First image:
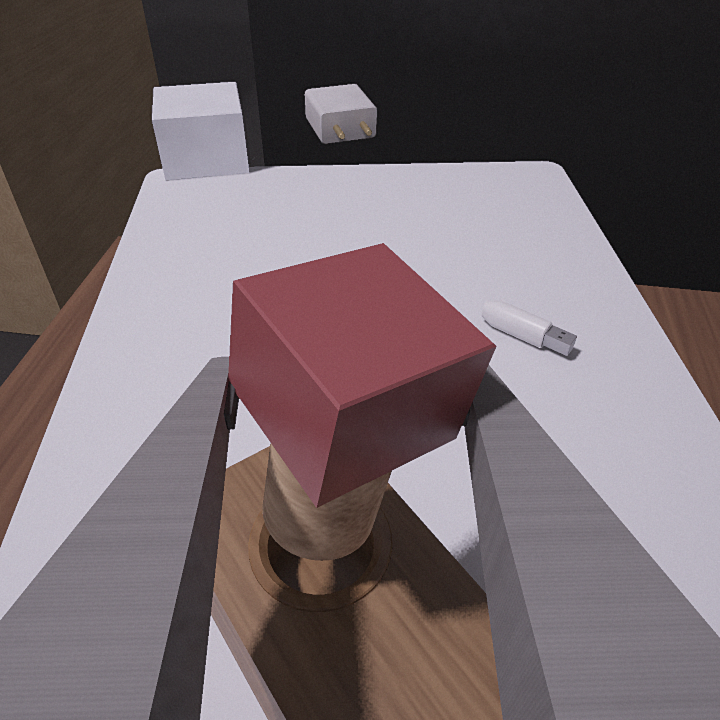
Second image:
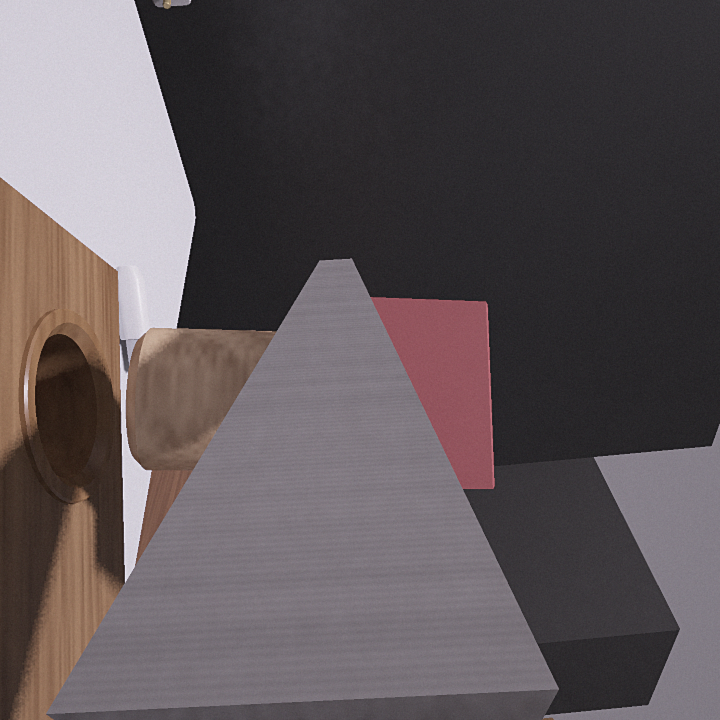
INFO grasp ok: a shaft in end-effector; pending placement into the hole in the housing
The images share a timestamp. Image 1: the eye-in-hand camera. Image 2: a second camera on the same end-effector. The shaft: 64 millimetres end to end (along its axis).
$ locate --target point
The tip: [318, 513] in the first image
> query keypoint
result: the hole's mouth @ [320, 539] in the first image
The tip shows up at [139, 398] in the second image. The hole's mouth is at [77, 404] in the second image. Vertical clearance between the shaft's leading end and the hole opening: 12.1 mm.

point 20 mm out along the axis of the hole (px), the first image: [317, 494]
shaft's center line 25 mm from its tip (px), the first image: [332, 450]
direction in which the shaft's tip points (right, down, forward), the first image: [-0.18, 0.72, 0.67]
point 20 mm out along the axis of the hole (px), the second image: [181, 395]
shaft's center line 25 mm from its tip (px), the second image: [271, 400]
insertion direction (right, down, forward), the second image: [-1.00, 0.09, -0.01]
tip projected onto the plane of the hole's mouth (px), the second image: [77, 403]
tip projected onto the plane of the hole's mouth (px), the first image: [319, 539]

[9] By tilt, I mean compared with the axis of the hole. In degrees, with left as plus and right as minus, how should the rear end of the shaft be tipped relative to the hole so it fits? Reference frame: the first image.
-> +10°

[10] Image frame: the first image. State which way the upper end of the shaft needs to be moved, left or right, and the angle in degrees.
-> Left, 10 degrees

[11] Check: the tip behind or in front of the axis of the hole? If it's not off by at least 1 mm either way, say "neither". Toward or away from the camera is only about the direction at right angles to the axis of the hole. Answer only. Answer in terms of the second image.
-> neither

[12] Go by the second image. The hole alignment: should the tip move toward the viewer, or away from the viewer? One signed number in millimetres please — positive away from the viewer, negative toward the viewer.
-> 0
